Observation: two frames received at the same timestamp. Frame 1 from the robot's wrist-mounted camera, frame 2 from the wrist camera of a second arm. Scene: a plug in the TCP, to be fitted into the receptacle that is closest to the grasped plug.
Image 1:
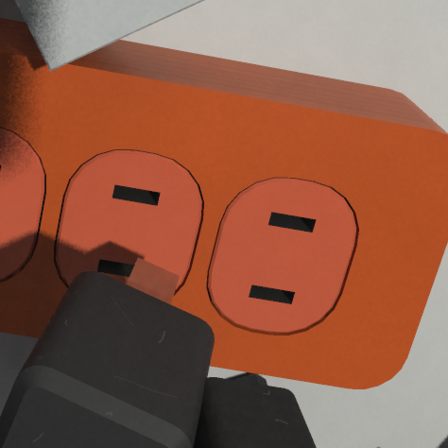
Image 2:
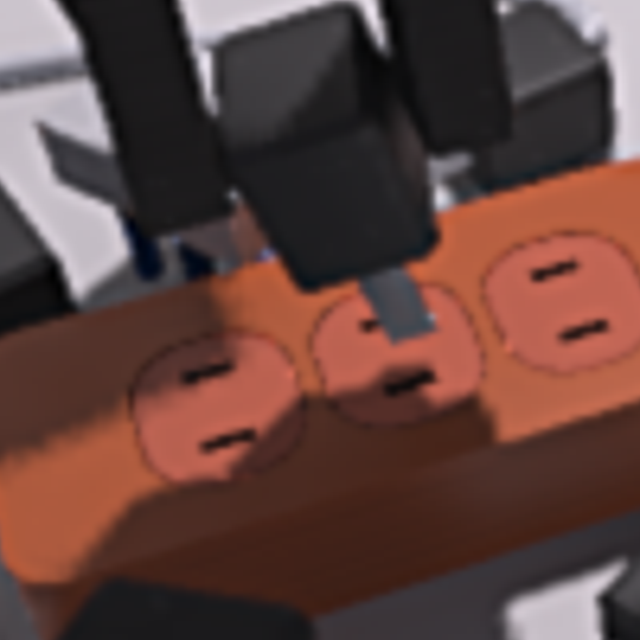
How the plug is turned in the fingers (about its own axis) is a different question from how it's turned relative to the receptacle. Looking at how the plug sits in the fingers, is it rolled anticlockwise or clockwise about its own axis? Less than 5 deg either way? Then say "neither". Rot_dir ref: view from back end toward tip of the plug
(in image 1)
clockwise

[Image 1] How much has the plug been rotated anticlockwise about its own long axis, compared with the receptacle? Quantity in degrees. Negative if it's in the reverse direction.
-10

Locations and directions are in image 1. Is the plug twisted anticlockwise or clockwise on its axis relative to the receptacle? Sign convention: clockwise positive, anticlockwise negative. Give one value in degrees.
10

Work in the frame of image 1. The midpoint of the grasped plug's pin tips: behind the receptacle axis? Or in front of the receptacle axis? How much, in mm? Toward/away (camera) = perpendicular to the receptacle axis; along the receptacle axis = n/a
5.3 mm behind

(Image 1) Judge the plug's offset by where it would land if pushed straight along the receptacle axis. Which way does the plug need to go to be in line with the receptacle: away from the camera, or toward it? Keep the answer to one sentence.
It needs to go toward the camera.

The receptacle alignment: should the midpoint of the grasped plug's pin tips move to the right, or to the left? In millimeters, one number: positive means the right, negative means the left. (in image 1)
-1.1

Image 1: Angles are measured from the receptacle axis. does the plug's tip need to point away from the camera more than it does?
no

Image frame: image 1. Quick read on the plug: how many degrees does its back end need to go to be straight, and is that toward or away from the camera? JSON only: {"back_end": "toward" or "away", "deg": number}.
{"back_end": "away", "deg": 3}
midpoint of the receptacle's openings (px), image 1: x=128, y=232
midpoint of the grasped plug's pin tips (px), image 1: x=140, y=306
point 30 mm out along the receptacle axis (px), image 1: x=133, y=334
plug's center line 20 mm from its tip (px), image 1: x=111, y=380
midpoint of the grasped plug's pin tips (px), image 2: x=410, y=299
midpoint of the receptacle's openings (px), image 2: x=397, y=352
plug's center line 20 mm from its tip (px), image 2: x=354, y=198
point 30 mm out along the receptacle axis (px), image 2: x=363, y=188
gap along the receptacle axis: 13.7 mm
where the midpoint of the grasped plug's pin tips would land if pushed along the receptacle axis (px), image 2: x=425, y=371
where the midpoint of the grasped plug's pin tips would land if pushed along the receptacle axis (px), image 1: x=137, y=263
